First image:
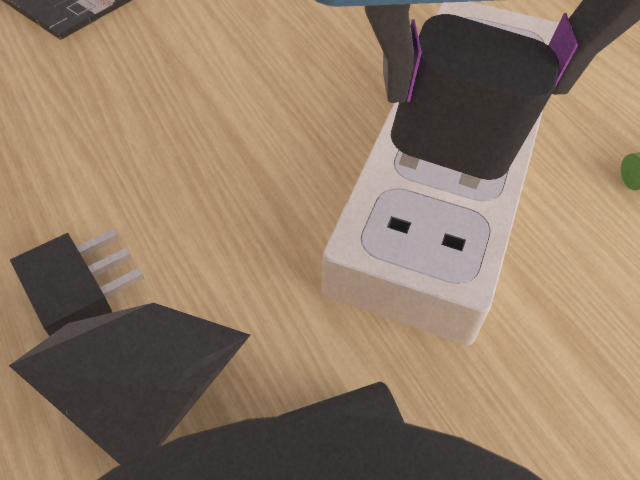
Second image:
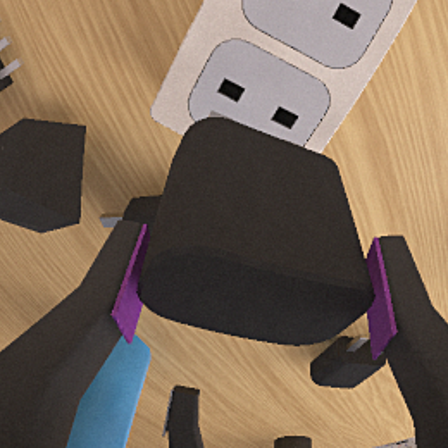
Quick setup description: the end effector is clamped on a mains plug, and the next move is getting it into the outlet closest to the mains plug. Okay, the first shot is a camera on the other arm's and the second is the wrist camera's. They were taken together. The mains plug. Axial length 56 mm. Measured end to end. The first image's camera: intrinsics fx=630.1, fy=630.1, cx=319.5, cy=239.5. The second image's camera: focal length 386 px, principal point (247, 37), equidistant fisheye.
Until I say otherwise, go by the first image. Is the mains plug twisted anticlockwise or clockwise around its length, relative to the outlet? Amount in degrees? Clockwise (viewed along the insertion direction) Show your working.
Across its leading end, its midline runs from (399, 161) to (476, 185)
Matched to the outlet, that would run from (400, 159) to (476, 187)
So it's rolled about 3° anticlockwise
Answer: Anticlockwise, 3°
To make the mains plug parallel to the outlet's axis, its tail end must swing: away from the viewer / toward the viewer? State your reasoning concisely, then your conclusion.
Leading end at (438, 173)
50 mm back along its center line: (481, 69)
If it were straight, that would be at (468, 57)
The difference has a component of 8.3 px toward the viewer
At about 2.18 px/mm, that's 8.3 / 2.18 = 3.8 mm
Its tail end leans asin(3.8 / 50) = 4° that way, so its leading end points away from the viewer
Answer: Away
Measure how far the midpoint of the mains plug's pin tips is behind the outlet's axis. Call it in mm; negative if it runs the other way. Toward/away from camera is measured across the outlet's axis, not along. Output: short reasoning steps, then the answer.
The first image: leading end at (438, 173), outlet at (426, 233)
The second image: leading end at (255, 133), outlet at (258, 104)
Let g be the gap along the axis, d the offset away from the first image's camera, and s the offset to the right in the first image
s ≈ -1.4 mm
In the first image it looks 21.6 mm out along the axis: 0.62 g + 0.79 d = 21.6
In the second image it looks 8.3 mm out along the axis: 0.39 g - 0.87 d + 0.31 s = 8.3
Solving: g = 30.3 mm, d = 3.6 mm
Answer: 3.6
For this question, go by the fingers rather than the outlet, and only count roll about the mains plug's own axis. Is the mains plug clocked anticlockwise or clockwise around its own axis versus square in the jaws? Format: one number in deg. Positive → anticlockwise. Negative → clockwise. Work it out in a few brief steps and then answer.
Across its leading end, its midline runs from (399, 161) to (476, 185)
Square in the fingers, that would run from (398, 174) to (476, 172)
So it's rolled about 24° clockwise
Answer: -24
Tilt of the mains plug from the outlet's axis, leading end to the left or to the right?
Left
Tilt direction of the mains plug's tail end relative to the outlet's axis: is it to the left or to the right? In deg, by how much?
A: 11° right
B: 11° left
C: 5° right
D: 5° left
C
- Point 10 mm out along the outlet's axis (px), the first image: (430, 217)
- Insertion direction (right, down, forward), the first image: [-0.02, 0.59, 0.81]
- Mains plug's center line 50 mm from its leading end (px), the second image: (257, 282)
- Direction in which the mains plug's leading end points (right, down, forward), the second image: [0.01, -0.33, 0.95]
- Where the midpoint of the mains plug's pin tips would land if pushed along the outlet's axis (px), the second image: (258, 94)
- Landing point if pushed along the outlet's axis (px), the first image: (424, 225)
